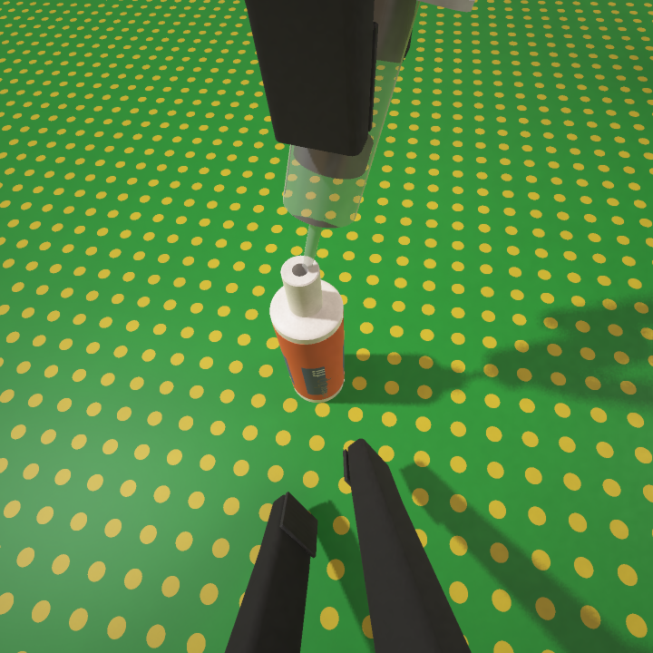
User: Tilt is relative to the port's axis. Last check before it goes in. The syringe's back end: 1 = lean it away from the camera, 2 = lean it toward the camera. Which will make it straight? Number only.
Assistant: 2

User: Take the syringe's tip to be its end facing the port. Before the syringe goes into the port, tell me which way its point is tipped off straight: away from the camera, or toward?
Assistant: Toward

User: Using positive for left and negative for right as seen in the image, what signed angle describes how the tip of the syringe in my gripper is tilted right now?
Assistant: 16°

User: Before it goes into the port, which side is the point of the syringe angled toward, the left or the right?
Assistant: It's angled toward the left.

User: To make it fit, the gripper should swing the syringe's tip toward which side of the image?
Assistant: Right

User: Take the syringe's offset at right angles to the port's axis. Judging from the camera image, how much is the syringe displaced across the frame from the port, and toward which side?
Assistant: 2 mm toward the right
